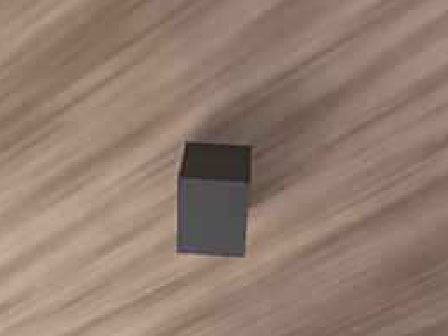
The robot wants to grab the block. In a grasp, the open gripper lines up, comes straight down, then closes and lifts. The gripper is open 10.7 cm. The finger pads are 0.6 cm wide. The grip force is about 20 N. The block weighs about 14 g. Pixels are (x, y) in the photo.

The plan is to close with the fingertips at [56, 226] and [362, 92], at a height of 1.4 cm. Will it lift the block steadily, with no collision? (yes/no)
no
